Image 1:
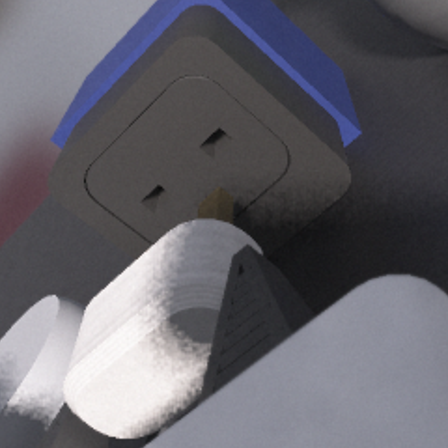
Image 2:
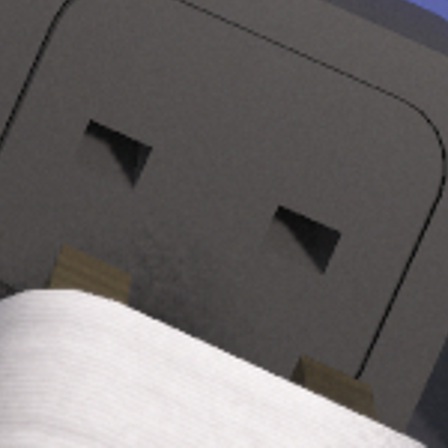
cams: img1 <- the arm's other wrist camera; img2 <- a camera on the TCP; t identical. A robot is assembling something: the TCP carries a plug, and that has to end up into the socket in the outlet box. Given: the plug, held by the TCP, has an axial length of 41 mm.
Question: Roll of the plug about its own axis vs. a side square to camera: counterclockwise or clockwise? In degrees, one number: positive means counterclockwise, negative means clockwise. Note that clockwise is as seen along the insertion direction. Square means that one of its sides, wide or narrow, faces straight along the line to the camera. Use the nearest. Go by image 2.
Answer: -23
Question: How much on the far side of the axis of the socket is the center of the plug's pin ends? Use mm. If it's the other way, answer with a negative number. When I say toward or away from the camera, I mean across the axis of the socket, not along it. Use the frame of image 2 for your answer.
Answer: +1
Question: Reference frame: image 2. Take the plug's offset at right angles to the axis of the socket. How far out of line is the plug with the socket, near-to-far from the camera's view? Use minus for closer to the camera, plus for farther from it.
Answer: +1 mm
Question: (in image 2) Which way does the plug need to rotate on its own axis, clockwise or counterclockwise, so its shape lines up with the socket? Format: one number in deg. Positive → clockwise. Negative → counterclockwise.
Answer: 0
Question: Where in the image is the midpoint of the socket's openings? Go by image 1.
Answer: x=185, y=172
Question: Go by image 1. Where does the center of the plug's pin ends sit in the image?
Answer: x=181, y=230
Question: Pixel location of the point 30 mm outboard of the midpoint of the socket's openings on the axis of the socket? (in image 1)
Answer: x=173, y=242
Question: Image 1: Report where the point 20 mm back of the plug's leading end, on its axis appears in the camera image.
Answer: x=172, y=291
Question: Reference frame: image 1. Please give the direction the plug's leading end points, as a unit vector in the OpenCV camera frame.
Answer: [0.01, -0.49, 0.87]
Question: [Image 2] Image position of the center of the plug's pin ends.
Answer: x=206, y=331
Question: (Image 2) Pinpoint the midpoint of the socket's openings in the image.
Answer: x=206, y=197
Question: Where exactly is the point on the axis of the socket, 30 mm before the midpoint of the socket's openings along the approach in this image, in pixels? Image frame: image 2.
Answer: x=210, y=355
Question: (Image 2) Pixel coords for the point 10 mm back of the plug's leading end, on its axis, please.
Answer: x=204, y=405
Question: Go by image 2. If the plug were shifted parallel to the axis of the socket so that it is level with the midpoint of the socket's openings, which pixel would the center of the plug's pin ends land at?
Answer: x=203, y=208
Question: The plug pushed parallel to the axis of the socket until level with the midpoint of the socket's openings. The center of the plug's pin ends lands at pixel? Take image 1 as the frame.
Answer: x=190, y=174
